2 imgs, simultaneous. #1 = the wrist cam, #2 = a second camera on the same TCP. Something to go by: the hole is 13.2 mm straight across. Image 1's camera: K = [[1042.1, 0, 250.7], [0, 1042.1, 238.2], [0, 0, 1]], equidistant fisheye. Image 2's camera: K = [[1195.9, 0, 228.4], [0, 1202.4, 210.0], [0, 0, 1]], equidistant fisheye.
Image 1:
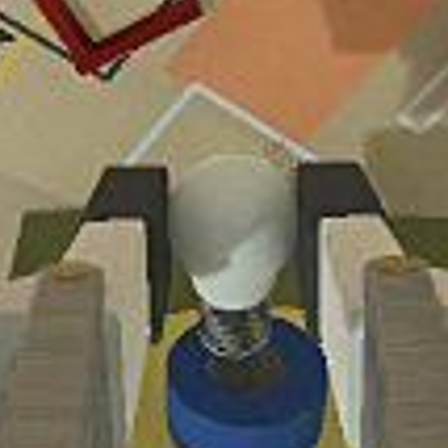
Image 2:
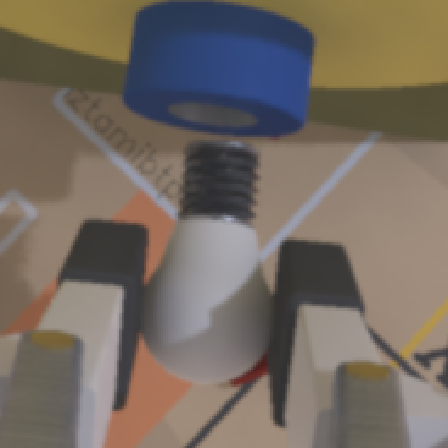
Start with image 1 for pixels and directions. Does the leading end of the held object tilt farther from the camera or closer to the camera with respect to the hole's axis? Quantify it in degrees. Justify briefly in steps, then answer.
If it were straight, the held object would be seen about 45° from end-on
It's seen about 41° from end-on
Its rear end leans 45 - 41 = 4° closer to the camera, so its leading end points farther from the camera
So: Farther, 4 degrees
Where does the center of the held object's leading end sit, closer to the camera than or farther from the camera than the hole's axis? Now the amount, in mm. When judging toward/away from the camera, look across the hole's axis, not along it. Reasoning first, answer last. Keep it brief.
Image 1: leading end at (234, 332), hole at (247, 366)
Image 2: leading end at (222, 149), hole at (212, 115)
Let g be the gap along the axis, d the offset away from image 1's camera, and s the offset to the right in image 1
s ≈ -2.3 mm
In image 1 it looks 5.5 mm out along the axis: 0.69 g + 0.72 d + 0.01 s = 5.5
In image 2 it looks 4.8 mm out along the axis: 0.97 g + 0.22 d - 0.01 s = 4.8
Solving: g = 4.1 mm, d = 3.8 mm
So: Farther, 3.8 mm
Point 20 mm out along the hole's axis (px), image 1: (252, 275)
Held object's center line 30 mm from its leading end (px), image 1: (232, 194)
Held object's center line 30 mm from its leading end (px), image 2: (203, 351)
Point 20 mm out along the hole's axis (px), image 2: (193, 250)
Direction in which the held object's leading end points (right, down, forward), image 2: [0.09, -0.97, 0.22]
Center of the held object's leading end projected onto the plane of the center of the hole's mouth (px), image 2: (226, 123)
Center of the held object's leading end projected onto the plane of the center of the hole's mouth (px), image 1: (234, 349)
